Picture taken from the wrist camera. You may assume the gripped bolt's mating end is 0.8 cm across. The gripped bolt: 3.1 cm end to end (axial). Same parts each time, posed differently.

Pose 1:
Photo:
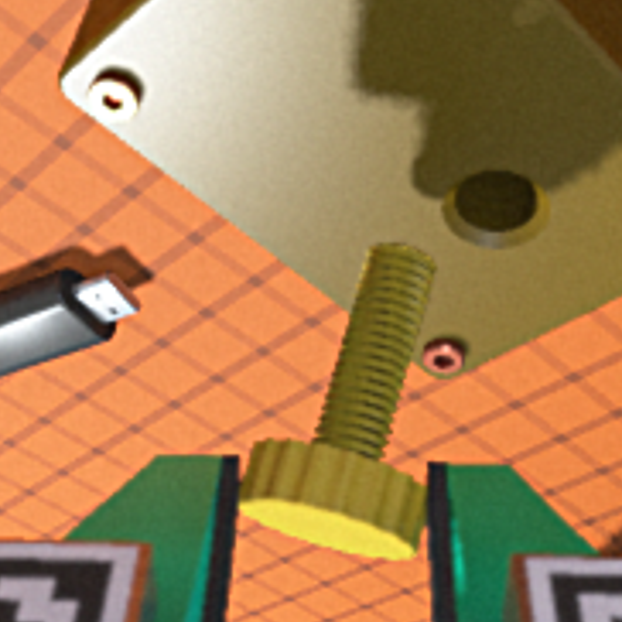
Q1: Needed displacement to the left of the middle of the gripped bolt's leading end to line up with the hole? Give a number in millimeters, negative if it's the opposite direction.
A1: -9.7
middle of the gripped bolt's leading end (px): [403, 258]
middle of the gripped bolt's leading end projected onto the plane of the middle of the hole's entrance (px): [409, 205]
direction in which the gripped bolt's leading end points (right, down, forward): [0.27, -0.91, 0.31]

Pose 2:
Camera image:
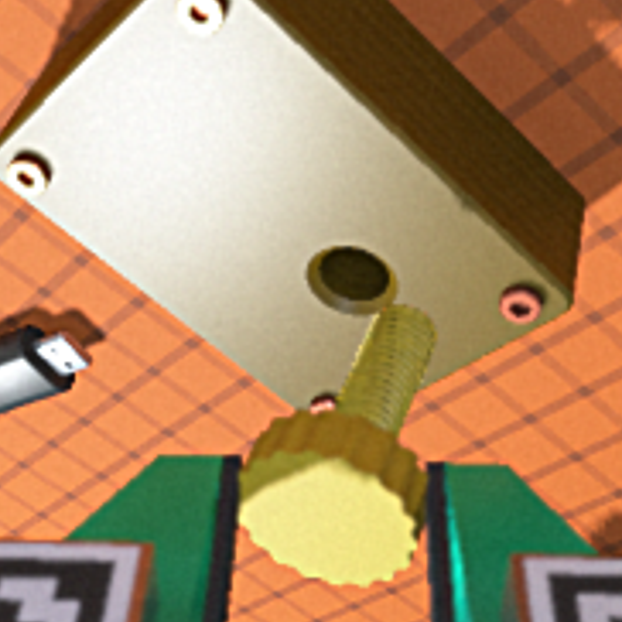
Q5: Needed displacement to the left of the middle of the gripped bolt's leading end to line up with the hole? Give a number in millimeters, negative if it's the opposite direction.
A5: 8.0
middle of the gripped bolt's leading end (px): [405, 329]
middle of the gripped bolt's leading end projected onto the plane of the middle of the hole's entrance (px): [426, 249]
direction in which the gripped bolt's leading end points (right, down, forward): [0.29, -0.63, 0.72]

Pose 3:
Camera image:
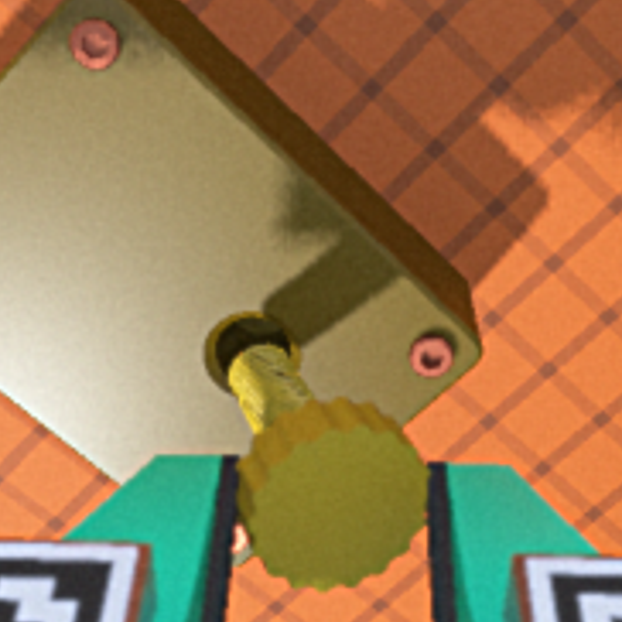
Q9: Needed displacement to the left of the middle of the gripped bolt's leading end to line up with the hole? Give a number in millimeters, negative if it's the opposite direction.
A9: 1.2
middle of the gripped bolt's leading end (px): [259, 372]
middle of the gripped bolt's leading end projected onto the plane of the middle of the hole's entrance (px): [263, 352]
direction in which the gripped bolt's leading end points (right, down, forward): [-0.33, -0.43, 0.84]

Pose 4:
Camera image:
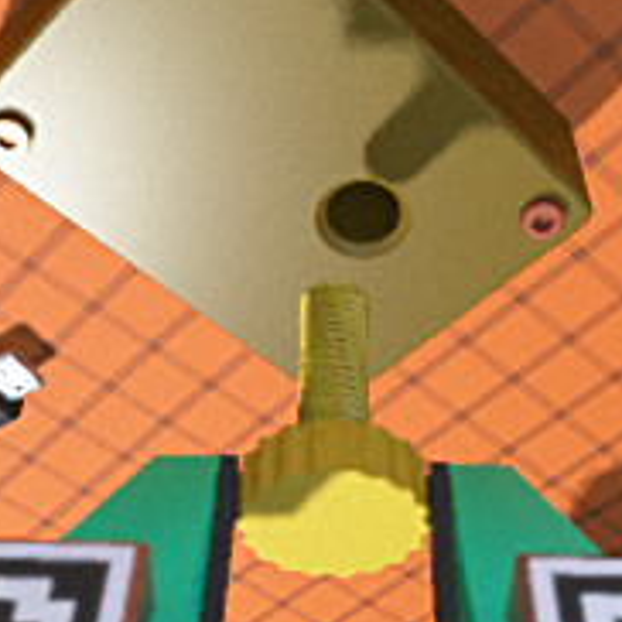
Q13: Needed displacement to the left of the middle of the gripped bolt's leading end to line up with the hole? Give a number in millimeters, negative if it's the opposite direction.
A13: -3.5
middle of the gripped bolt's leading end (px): [334, 301]
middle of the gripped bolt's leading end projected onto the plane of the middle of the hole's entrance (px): [335, 226]
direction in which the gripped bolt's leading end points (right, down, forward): [-0.01, -0.76, 0.65]

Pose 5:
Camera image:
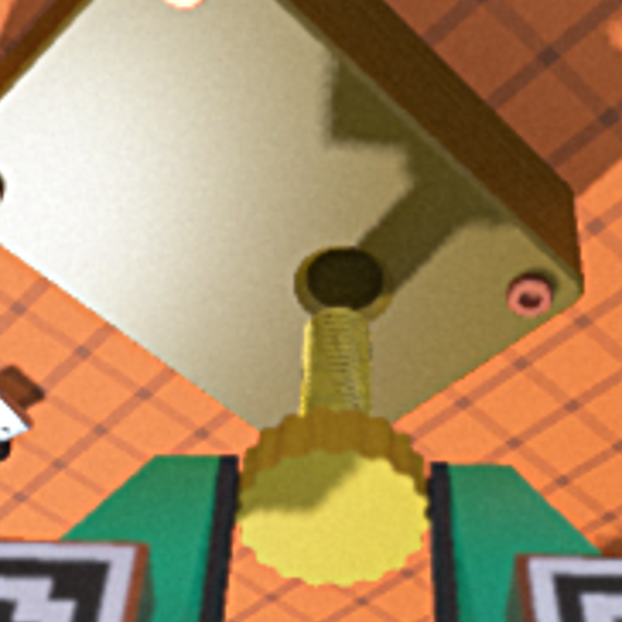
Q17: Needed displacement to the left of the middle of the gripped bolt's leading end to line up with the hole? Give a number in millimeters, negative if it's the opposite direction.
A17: -0.1
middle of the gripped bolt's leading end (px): [337, 332]
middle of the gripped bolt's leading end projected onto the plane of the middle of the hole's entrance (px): [340, 306]
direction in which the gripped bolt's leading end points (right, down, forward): [0.01, -0.62, 0.78]

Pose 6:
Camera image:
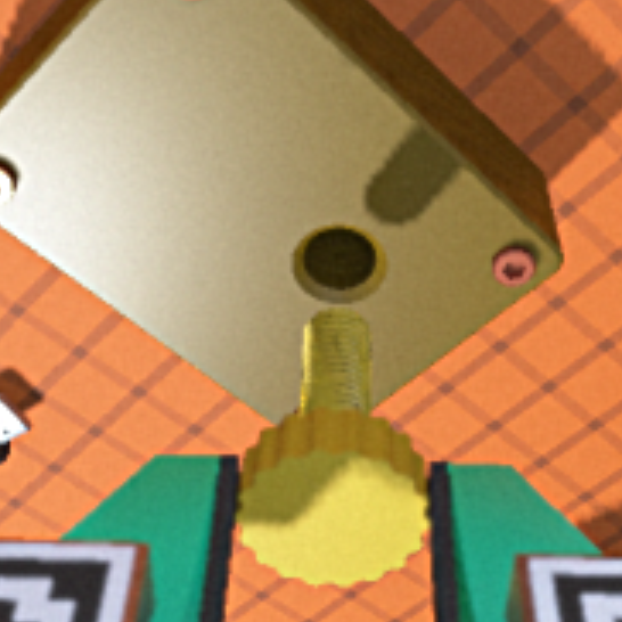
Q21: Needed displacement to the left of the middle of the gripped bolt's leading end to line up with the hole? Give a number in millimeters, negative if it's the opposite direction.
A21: 0.0
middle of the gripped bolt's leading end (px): [337, 332]
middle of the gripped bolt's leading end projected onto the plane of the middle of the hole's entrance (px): [339, 265]
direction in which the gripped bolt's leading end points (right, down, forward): [0.01, -0.62, 0.78]
